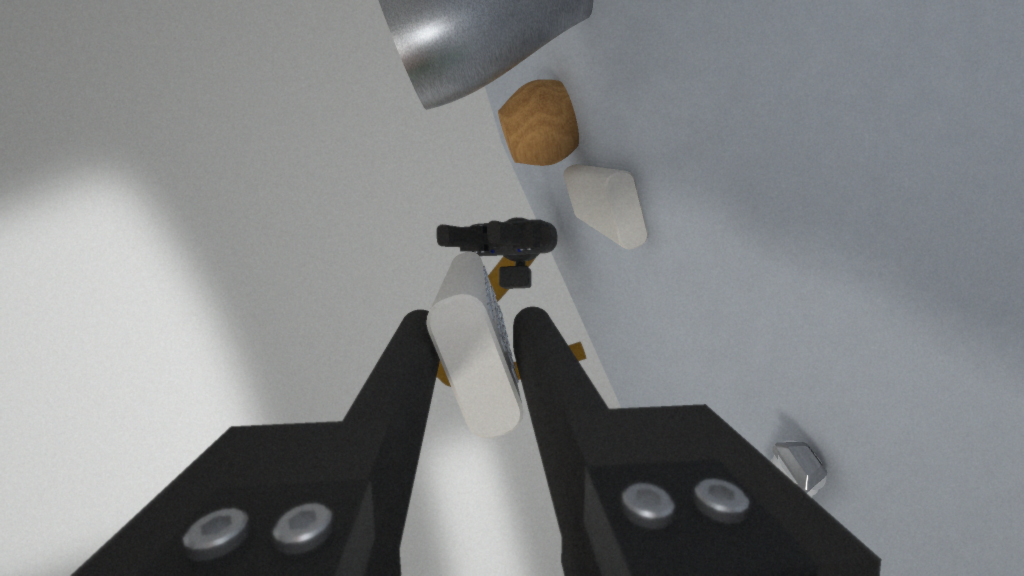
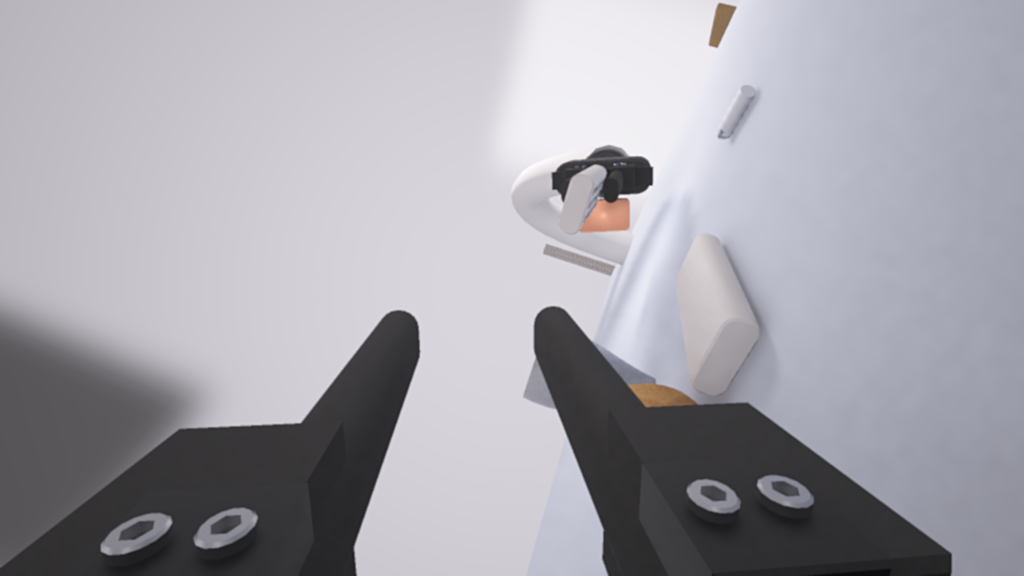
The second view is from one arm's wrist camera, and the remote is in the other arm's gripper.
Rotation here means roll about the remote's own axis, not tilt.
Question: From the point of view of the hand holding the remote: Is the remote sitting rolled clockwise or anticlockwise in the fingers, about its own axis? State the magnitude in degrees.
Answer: anticlockwise, 19.2°
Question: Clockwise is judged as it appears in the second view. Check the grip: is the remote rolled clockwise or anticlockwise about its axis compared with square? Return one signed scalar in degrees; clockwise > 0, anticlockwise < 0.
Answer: 19.2
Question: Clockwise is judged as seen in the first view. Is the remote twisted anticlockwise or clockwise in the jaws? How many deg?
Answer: anticlockwise, 19.2°
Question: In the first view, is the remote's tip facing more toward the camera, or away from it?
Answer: away
